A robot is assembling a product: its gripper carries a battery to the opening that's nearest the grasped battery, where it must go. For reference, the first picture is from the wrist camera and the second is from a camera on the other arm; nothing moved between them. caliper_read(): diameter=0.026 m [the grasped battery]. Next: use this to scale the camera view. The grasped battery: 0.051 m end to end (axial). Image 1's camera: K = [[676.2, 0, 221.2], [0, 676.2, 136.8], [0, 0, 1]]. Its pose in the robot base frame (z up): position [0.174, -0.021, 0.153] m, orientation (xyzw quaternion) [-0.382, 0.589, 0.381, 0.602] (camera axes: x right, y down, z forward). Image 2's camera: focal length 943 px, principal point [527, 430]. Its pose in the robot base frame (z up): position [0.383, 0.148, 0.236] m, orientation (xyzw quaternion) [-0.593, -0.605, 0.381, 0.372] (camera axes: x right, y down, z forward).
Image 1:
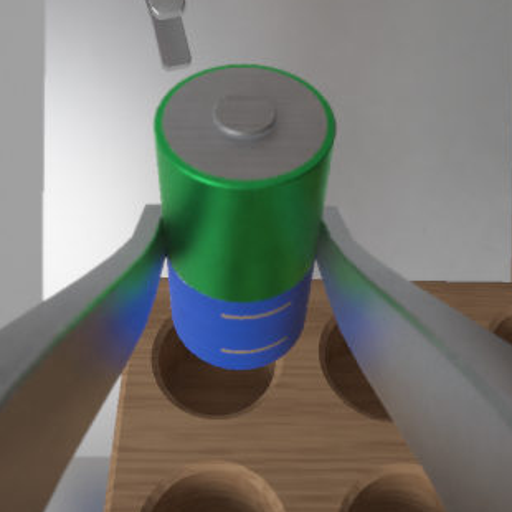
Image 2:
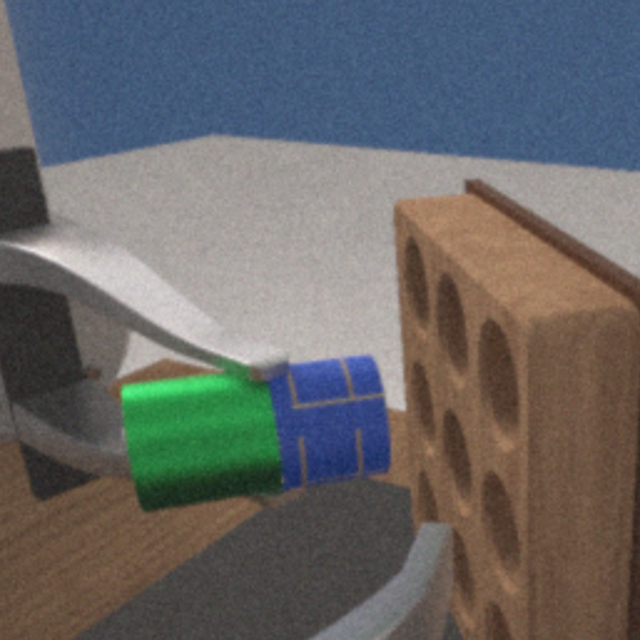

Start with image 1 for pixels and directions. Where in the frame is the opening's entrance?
[217, 354]
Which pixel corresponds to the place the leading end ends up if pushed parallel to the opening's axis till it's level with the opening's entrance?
[236, 370]
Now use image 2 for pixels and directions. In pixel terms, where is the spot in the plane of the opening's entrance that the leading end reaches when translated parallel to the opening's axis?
[492, 397]
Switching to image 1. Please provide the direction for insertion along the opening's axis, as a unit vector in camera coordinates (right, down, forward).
[0.00, 0.71, 0.70]
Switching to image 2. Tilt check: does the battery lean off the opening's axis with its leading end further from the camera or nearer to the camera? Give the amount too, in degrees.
0°
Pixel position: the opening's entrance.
[497, 385]
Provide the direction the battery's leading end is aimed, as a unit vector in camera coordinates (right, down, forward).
[0.94, -0.15, 0.30]
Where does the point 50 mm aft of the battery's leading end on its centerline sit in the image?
[132, 449]
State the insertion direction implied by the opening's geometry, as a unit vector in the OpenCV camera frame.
[0.94, -0.15, 0.30]
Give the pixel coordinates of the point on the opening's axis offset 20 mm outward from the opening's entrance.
[408, 398]
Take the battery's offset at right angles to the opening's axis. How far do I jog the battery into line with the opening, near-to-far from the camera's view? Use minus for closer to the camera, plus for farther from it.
-5.3 mm
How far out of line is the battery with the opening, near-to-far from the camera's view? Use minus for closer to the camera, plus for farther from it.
+5.3 mm
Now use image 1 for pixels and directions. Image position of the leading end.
[238, 307]
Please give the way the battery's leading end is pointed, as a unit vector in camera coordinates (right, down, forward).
[0.00, 0.71, 0.70]
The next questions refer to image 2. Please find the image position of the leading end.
[379, 413]
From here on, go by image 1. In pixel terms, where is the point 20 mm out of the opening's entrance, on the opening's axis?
[216, 306]
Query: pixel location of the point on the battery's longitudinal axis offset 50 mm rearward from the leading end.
[244, 118]
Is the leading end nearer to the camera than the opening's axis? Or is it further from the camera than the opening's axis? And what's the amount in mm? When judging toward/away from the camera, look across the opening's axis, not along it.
Nearer, 3.8 mm
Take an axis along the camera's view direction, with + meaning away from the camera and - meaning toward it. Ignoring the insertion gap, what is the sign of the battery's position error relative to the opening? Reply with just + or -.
-
